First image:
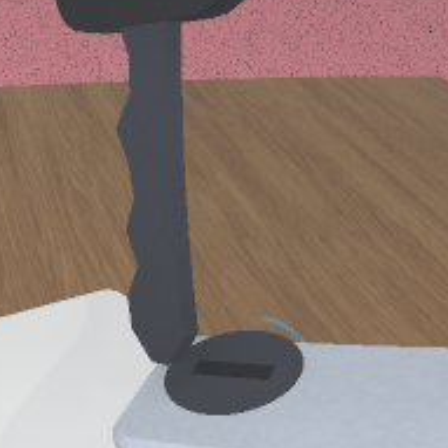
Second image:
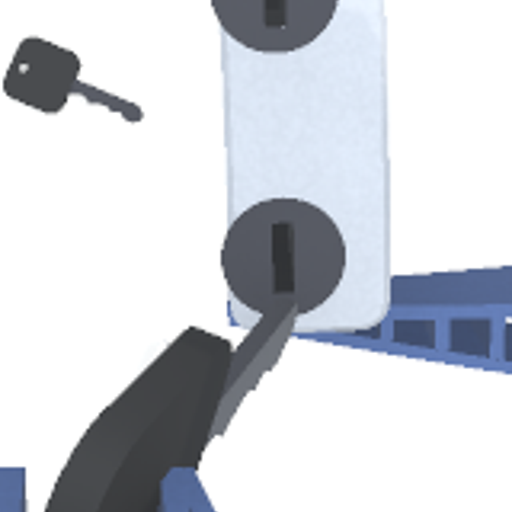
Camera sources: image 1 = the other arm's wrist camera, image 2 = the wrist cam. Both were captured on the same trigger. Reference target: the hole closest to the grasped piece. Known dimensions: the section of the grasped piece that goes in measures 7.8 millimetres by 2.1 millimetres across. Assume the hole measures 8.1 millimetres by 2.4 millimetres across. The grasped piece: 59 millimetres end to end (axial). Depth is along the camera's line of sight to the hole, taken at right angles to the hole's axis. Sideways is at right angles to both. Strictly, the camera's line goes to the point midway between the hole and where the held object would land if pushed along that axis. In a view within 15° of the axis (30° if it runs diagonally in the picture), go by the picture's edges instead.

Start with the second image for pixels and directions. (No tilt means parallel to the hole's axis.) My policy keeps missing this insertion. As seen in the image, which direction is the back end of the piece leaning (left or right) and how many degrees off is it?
Left, 17.0 degrees
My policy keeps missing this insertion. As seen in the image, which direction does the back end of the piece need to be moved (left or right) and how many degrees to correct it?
Right, 17.0 degrees
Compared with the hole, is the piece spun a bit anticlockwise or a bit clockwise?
clockwise
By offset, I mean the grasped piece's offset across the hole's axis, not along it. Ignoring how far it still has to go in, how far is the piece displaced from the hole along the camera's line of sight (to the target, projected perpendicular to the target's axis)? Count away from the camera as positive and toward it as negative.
+7.0 mm
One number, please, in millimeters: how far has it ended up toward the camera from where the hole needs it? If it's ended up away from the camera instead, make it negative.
-7.0 mm
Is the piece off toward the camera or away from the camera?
away from the camera
